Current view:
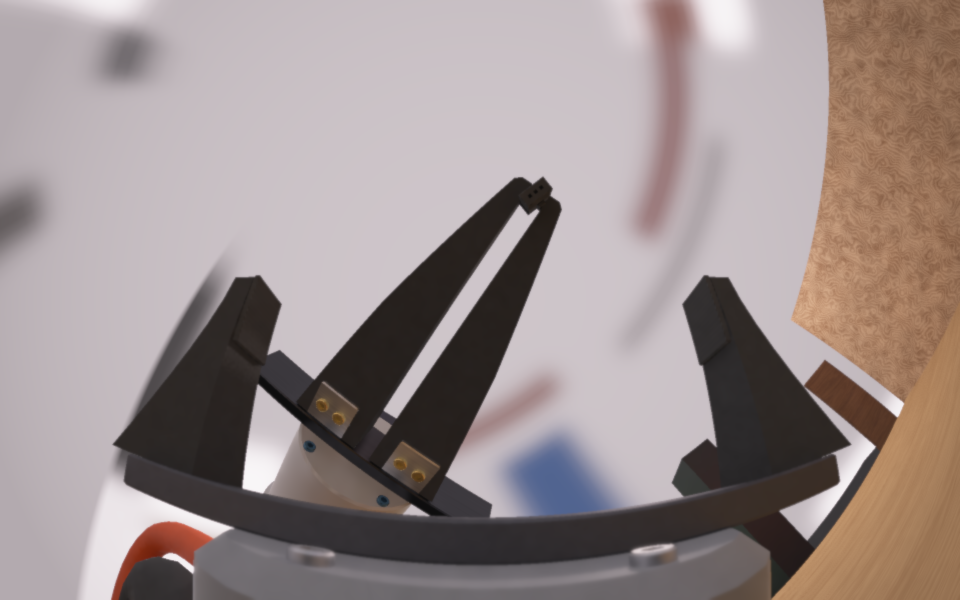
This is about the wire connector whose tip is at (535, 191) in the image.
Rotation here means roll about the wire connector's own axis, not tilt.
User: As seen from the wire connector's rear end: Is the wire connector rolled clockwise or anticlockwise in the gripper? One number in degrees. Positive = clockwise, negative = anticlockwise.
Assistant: -17.6
